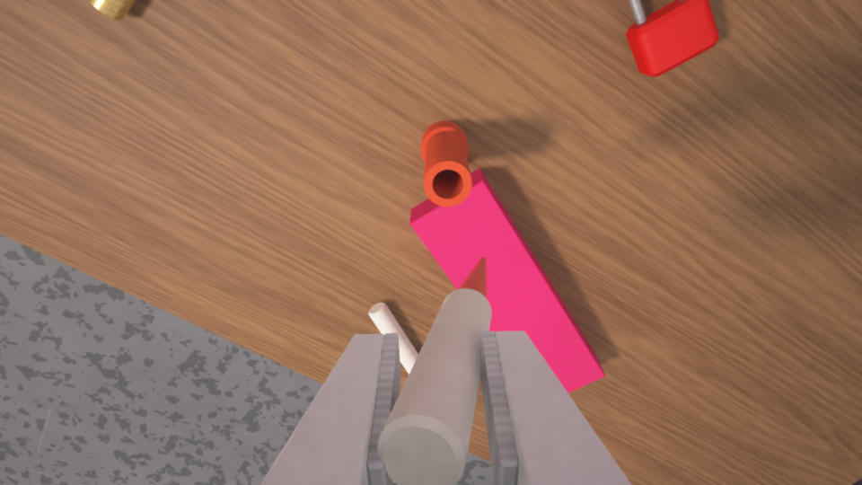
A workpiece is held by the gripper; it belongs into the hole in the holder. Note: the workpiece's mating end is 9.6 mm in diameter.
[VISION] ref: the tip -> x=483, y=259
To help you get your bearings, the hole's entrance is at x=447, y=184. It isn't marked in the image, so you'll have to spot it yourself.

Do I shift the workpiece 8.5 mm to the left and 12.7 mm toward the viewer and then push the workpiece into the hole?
Not yet. Swing the workpiece's rear end 8.2° to the right and 15.1° away from the viewer, pivoting on its tip. Then make that move, and push it straight in.

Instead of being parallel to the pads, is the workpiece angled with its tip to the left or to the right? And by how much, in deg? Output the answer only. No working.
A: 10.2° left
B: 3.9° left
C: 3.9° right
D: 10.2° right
D

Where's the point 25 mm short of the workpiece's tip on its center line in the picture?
x=475, y=282

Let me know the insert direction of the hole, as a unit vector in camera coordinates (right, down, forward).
[0.00, -0.45, 0.90]

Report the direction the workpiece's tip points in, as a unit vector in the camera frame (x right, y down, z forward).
[0.18, -0.22, 0.96]

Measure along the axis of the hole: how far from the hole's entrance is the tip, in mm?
41.6 mm

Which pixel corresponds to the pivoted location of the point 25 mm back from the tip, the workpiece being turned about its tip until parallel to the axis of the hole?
x=491, y=302

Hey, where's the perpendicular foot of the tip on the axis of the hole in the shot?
x=451, y=228

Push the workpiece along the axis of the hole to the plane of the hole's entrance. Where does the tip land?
x=473, y=210

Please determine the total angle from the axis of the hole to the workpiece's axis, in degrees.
17.2
